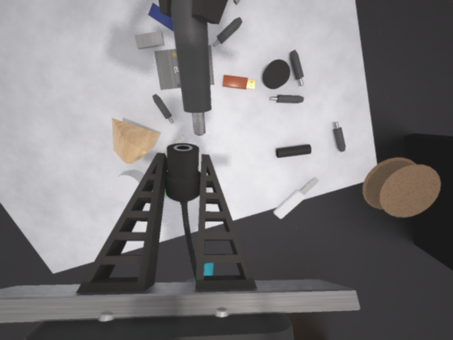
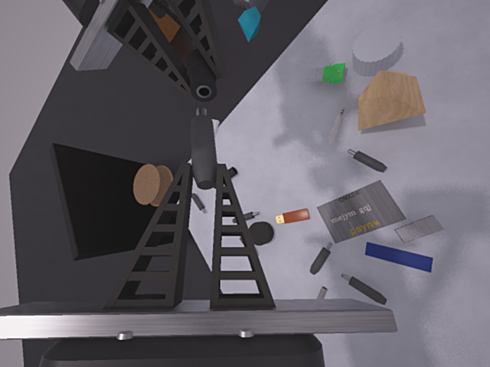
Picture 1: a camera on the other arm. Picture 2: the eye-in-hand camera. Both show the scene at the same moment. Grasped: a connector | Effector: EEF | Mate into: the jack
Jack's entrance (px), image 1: [183, 147]
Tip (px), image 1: [199, 134]
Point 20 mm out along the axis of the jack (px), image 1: [182, 99]
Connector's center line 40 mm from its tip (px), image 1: [190, 20]
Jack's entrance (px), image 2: [204, 91]
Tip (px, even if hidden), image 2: [201, 110]
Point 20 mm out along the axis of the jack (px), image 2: [206, 121]
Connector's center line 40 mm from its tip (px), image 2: [204, 167]
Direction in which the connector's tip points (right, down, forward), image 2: [-0.14, -0.84, 0.52]
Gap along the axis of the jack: 5.5 mm
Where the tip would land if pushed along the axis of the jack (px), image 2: [200, 103]
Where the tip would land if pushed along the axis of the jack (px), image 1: [199, 145]
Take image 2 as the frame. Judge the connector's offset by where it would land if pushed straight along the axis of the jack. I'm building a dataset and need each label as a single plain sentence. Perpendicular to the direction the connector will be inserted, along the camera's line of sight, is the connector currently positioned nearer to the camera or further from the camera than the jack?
It is positioned further from the camera.
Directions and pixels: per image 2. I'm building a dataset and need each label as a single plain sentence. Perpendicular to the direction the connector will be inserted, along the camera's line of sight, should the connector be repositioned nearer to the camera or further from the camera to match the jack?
It should be repositioned nearer to the camera.
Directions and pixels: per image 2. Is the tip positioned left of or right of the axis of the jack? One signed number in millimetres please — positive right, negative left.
-2.3
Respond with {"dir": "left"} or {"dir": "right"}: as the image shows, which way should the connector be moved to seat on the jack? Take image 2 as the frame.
{"dir": "right"}
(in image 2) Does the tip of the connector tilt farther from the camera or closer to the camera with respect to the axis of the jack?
Farther
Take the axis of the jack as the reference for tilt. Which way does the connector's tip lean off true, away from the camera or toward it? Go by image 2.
Away
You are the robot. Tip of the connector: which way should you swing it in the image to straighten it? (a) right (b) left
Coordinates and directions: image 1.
b
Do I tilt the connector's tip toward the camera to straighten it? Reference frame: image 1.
Yes.
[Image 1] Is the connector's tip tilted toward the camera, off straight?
No.
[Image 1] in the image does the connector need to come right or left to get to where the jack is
left
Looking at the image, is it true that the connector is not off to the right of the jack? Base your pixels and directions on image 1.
No
